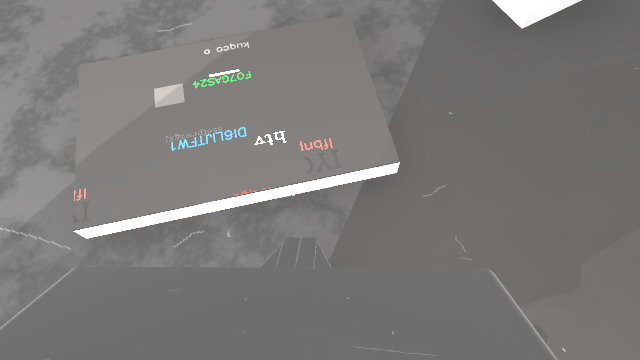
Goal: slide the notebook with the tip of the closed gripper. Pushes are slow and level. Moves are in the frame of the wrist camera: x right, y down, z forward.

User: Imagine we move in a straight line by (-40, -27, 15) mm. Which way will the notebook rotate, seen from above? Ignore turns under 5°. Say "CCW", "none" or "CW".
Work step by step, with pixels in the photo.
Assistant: The push goes from (300, 249) to (205, 178).
In the photo, it goes mostly left.
The center of mass is at (230, 116).
The push's line passes below the center of mass.
Pushing left, below the center of mass, turns it clockwise.
Answer: CW

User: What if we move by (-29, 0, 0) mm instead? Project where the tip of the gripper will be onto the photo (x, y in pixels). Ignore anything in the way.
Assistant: (224, 249)

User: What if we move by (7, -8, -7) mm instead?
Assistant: (319, 231)

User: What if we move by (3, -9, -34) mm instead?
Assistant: (303, 236)
